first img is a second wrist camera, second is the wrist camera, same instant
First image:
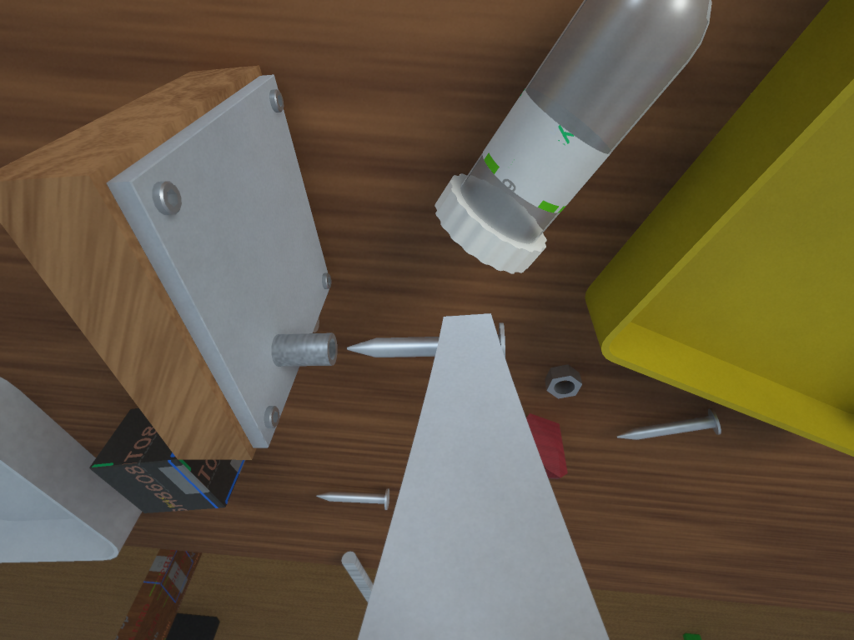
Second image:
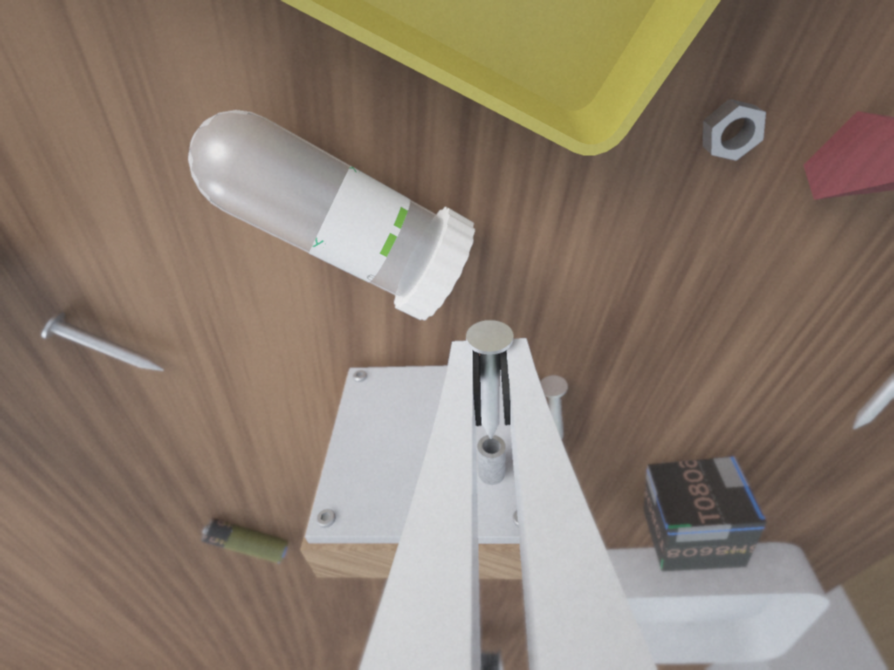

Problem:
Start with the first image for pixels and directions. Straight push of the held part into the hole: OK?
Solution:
Yes. It's lined up and straight, so guide it straight in.
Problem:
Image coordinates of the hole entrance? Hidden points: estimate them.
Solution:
(332, 349)
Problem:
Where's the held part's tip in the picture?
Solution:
(347, 348)
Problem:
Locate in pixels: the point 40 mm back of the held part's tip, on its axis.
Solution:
(497, 345)
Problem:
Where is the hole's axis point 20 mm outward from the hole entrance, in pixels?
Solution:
(405, 347)
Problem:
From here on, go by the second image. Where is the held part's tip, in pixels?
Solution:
(491, 437)
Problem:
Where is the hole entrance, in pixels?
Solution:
(491, 446)
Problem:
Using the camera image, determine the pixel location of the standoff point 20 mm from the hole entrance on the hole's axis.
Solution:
(491, 403)
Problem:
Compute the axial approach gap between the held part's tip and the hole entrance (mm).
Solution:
4.1 mm
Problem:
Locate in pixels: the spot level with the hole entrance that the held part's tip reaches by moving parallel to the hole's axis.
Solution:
(491, 445)
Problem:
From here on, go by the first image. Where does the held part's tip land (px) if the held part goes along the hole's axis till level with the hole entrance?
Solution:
(332, 348)
